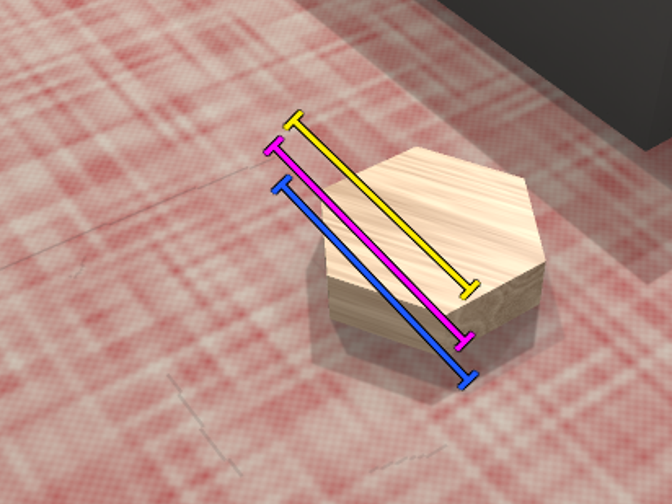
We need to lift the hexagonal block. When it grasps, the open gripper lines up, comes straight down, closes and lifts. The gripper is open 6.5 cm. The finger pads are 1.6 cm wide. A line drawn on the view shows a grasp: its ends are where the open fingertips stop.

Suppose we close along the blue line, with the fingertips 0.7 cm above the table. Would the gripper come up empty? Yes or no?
No
